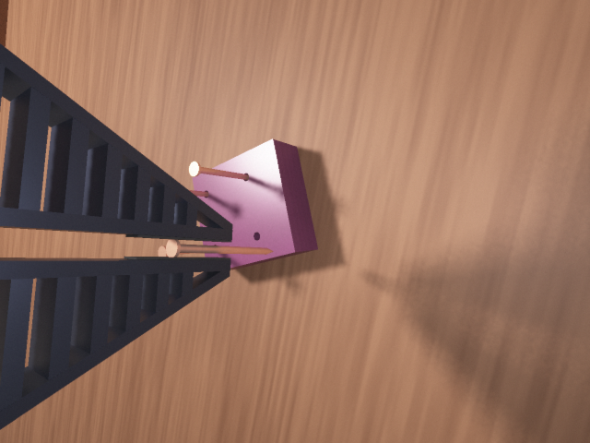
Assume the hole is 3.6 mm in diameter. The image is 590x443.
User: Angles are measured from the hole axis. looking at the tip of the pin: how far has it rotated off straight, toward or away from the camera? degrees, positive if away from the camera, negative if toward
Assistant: -2.4°

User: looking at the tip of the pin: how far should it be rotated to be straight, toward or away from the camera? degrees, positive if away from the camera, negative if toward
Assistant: +2.4°

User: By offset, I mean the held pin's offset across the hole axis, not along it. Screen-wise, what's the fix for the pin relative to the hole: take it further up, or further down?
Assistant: Take it further up on the screen.

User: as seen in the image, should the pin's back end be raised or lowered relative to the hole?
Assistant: it should be lowered.

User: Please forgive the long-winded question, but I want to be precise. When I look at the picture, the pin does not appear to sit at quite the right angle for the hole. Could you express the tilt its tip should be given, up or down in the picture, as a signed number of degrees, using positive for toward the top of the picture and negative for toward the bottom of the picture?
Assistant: +5.1°

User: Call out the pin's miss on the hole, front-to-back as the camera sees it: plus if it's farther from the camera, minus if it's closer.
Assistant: -16.7 mm

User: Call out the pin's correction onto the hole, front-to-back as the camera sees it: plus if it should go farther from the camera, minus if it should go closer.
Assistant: +16.7 mm
